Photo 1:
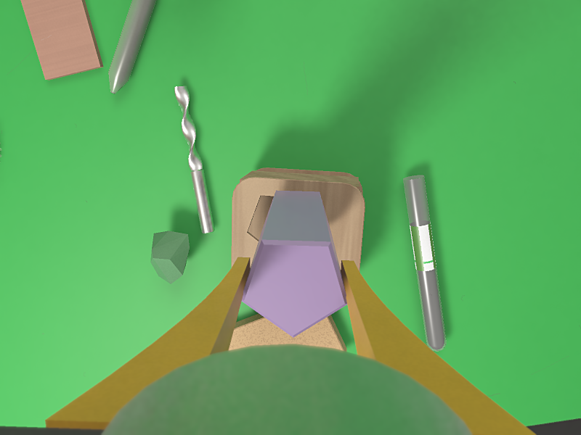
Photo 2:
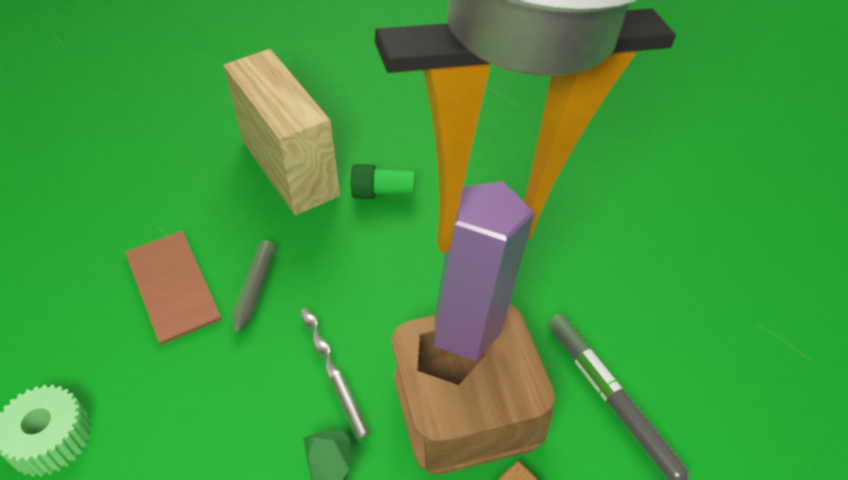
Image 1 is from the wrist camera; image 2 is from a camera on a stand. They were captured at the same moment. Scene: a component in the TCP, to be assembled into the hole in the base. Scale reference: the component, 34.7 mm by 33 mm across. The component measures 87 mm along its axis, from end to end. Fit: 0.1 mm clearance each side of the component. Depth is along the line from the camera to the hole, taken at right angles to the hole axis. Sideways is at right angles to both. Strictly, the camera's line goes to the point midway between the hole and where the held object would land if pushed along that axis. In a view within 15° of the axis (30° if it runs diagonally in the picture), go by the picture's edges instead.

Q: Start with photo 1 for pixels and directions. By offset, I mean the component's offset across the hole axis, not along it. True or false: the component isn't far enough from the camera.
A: True
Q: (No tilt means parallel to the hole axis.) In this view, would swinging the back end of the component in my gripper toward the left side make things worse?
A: No
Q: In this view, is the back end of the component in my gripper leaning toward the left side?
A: No
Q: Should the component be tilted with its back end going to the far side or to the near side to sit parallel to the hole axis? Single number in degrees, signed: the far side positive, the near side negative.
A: 3
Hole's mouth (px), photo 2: [448, 353]
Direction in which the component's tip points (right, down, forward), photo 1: [0.02, -0.24, 0.97]
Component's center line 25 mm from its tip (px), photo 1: [296, 233]
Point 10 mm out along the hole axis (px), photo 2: [448, 342]
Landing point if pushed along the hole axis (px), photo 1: [298, 215]
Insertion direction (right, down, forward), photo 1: [0.12, -0.24, 0.96]
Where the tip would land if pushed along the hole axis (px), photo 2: [463, 340]
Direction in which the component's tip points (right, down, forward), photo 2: [-0.09, 0.68, 0.73]
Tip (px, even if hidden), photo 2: [464, 331]
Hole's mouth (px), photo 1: [280, 224]
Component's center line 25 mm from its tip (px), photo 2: [470, 300]
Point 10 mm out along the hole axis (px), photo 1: [277, 229]
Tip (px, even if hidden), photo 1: [296, 219]
